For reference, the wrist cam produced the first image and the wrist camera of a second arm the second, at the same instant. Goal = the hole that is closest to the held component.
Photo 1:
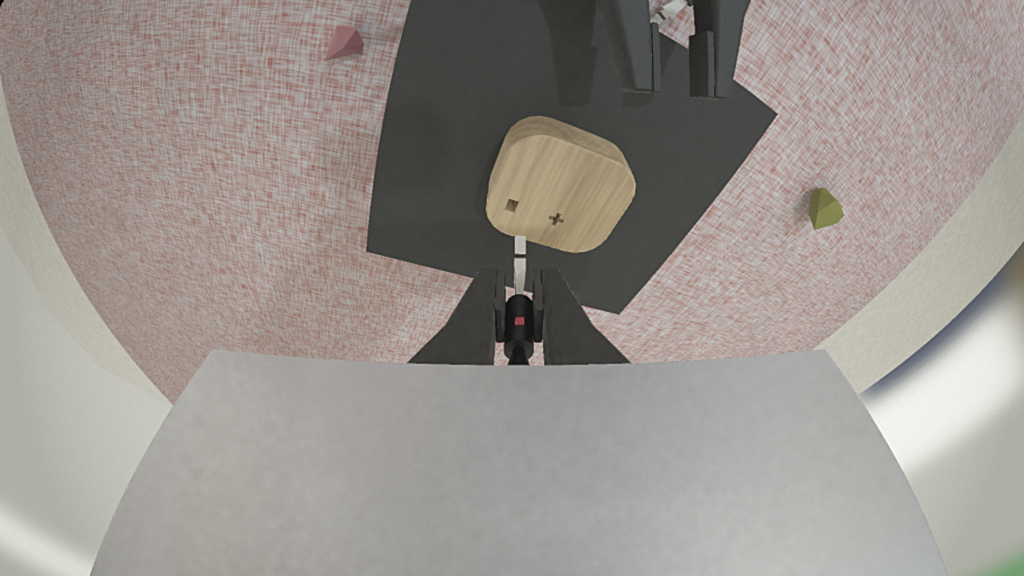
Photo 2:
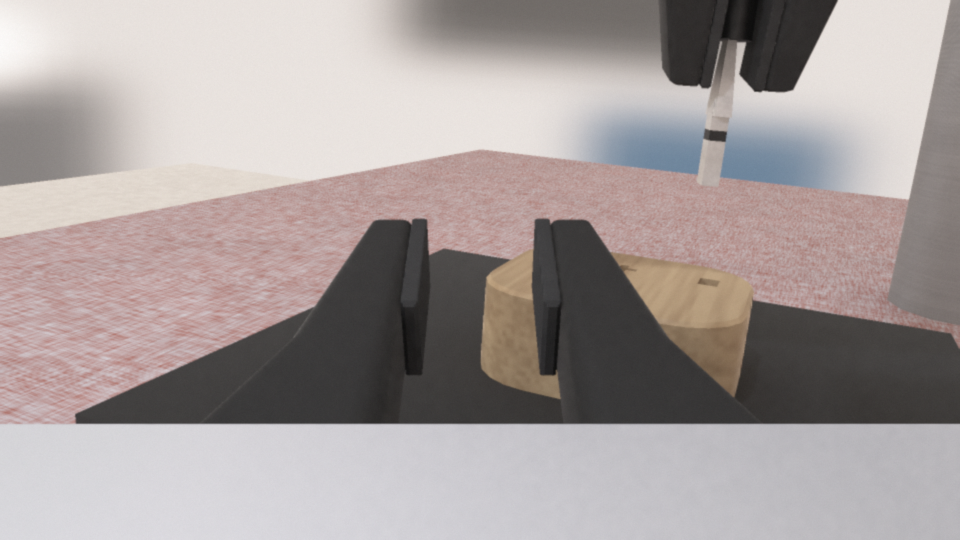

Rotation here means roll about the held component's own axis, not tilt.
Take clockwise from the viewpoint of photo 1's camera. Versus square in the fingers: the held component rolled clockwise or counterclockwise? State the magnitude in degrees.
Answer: clockwise, 1.7°

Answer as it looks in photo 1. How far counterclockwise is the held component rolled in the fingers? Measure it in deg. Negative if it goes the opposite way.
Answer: -1.7
